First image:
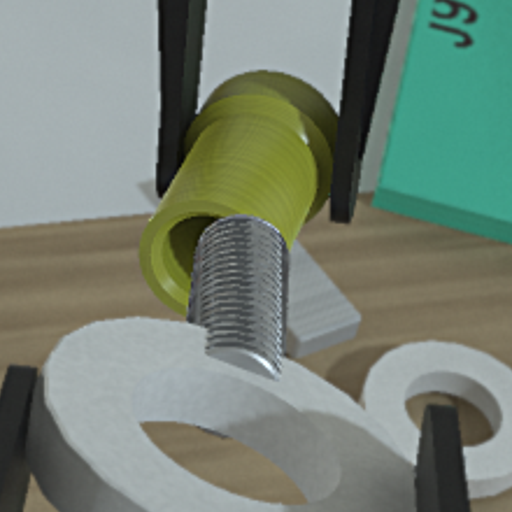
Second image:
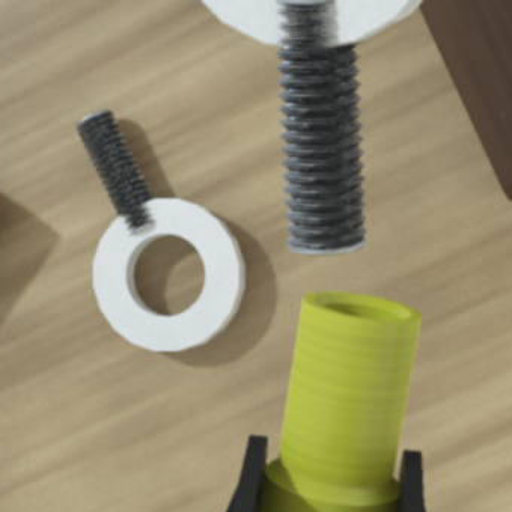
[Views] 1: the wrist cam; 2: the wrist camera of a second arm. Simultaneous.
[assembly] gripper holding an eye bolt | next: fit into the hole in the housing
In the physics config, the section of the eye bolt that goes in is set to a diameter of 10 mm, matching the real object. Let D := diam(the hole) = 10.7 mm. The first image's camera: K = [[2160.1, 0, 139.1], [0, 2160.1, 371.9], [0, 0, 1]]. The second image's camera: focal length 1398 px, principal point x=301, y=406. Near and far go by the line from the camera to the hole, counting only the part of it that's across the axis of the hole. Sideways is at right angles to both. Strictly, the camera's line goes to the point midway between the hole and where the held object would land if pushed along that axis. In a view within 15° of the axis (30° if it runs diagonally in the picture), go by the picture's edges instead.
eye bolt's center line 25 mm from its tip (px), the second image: x=316, y=36
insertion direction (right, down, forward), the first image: [0.28, -0.52, 0.80]
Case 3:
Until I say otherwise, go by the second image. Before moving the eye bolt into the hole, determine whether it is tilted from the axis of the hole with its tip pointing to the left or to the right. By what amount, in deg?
right, 11°
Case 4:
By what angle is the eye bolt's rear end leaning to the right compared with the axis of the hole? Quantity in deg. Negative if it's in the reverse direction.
-11
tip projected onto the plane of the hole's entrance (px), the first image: x=260, y=219
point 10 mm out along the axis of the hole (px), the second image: x=375, y=229
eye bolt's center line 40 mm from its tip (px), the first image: x=225, y=452
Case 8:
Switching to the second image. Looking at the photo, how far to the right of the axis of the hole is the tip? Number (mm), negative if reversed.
-5.6
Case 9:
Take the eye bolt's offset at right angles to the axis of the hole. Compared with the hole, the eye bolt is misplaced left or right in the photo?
Left
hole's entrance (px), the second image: x=362, y=306
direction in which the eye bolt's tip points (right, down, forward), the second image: [0.05, 0.93, 0.36]
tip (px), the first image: x=242, y=255
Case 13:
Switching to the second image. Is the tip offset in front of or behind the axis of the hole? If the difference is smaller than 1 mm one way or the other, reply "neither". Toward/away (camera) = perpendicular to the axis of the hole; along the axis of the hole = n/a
in front
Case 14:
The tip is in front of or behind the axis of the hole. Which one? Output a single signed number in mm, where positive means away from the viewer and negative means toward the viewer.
-6.7
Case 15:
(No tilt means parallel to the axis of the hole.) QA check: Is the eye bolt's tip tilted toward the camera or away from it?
The tip is tilted 5° away from the camera.
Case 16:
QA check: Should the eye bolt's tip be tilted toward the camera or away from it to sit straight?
The tip should be tilted 5° toward the camera.
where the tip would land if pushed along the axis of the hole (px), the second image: x=316, y=310
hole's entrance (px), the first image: x=206, y=262
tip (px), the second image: x=327, y=246
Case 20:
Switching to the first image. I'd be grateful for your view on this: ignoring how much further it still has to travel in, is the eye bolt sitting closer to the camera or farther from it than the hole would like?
closer
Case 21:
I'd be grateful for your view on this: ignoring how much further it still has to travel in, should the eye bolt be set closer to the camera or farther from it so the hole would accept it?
farther
